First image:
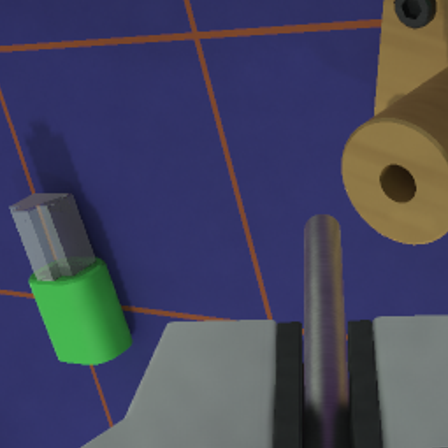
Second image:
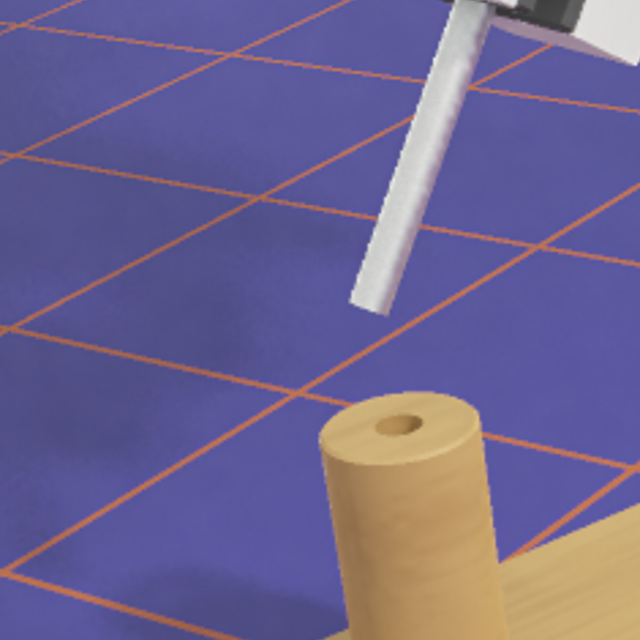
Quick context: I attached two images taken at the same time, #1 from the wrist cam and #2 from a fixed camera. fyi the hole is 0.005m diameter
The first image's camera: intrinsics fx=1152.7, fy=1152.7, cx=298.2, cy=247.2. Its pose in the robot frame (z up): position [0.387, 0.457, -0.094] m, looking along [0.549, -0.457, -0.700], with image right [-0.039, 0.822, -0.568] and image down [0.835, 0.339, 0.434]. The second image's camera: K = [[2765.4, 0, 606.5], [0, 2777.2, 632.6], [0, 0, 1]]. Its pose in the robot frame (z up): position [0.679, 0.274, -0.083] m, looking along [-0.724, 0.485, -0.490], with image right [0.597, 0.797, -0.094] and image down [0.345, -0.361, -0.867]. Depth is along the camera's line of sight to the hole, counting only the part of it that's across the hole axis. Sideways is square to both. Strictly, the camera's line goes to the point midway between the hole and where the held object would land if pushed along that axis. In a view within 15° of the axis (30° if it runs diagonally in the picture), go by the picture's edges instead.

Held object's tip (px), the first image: (322, 229)
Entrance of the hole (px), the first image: (397, 183)
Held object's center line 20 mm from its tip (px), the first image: (325, 332)
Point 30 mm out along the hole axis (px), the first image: (246, 301)
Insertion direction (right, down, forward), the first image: [0.57, -0.43, 0.70]
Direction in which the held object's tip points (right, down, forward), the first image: [0.00, -0.51, 0.86]
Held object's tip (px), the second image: (368, 309)
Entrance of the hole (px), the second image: (398, 425)
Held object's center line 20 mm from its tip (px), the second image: (436, 115)
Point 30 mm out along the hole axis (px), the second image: (358, 142)
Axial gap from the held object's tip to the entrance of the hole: 13.4 mm
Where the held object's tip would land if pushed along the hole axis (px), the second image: (386, 432)
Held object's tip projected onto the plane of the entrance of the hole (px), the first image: (384, 182)
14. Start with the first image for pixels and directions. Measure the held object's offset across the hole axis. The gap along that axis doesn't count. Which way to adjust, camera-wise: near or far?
Near.
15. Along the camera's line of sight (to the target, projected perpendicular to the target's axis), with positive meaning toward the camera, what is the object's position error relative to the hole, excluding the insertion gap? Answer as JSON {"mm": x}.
{"mm": -1.5}
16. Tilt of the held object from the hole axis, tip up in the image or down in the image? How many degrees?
24° up
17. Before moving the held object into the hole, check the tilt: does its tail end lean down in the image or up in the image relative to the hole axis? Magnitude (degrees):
24° down
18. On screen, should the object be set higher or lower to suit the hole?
lower
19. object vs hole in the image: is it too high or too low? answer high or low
high
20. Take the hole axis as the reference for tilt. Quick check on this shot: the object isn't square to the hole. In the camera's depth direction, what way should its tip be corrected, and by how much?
Toward the camera, 25°
